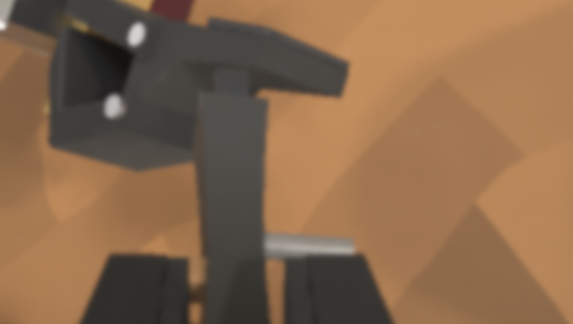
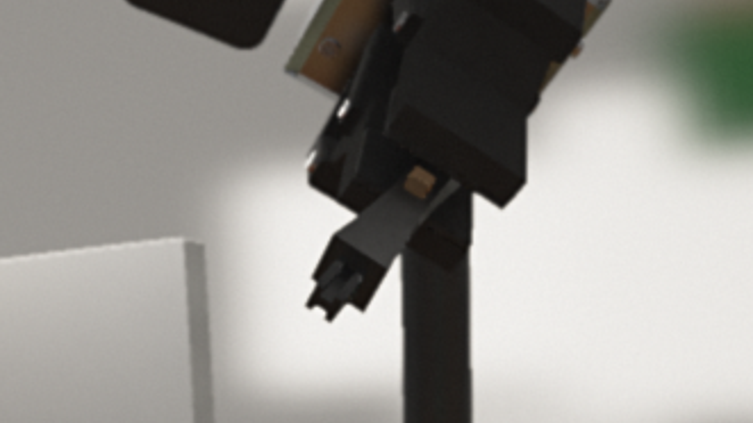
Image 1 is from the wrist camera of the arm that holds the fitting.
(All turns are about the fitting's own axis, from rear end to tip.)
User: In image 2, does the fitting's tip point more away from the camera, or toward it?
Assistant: toward
